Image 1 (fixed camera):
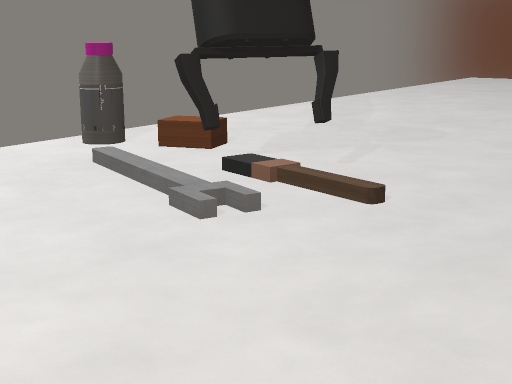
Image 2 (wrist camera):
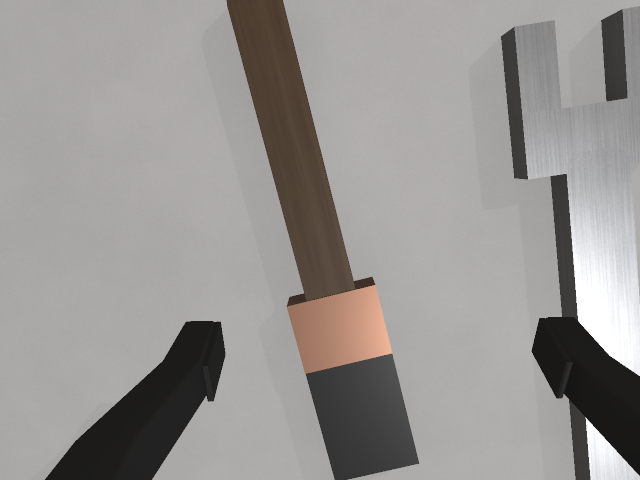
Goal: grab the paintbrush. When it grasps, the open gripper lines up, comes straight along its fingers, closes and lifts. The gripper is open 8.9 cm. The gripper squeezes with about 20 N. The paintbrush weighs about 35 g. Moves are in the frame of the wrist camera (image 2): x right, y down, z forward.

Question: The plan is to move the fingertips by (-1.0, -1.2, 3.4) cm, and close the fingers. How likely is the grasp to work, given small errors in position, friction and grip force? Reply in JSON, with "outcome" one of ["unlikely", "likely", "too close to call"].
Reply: {"outcome": "too close to call"}
